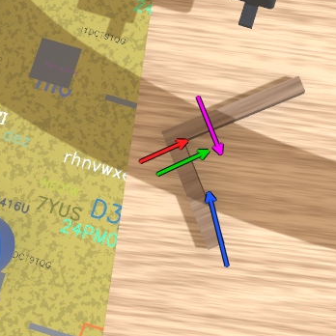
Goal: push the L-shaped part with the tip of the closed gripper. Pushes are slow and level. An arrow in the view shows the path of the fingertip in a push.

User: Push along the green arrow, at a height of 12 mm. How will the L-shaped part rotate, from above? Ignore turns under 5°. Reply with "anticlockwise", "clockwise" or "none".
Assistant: none
